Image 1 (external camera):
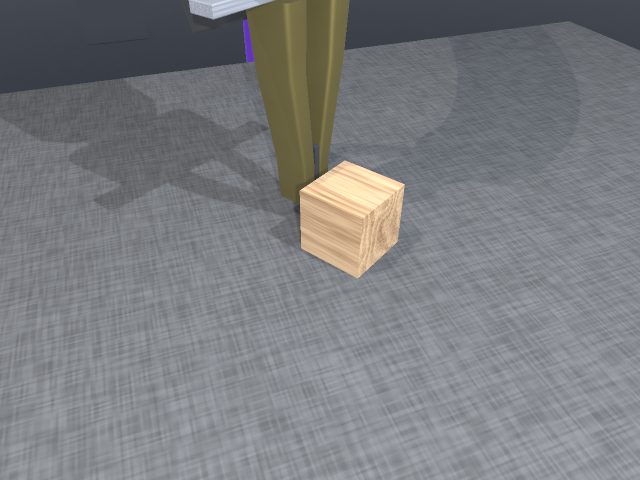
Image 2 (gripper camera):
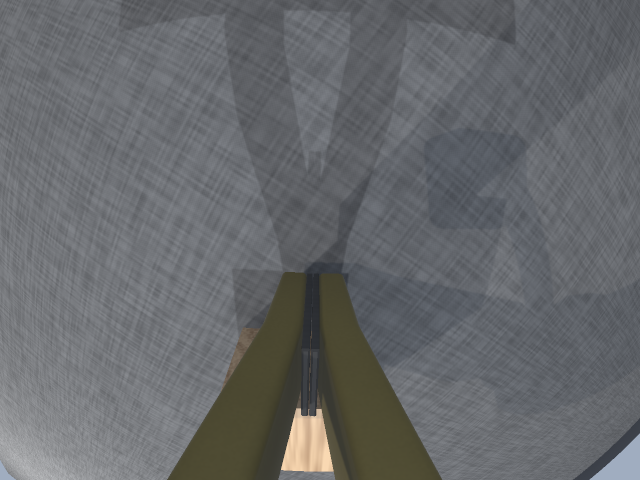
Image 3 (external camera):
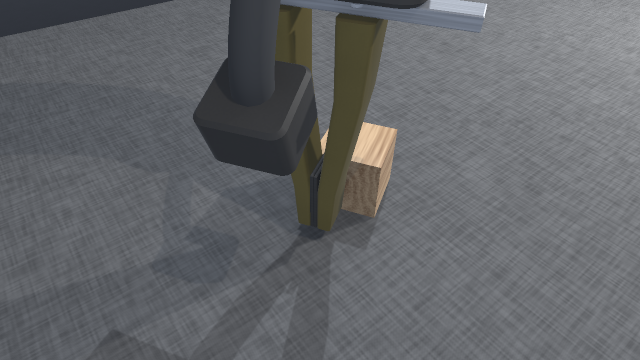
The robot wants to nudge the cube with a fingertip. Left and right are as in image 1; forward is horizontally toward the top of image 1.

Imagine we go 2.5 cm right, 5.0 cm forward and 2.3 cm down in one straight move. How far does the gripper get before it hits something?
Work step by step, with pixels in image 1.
Path of the gripper's tip: (303, 194) to (340, 182)
Height above the table: 1.5 cm to -0.8 cm
After 4.0 cm, a finger hits the table at (316, 180).
Answer: About 4.0 cm
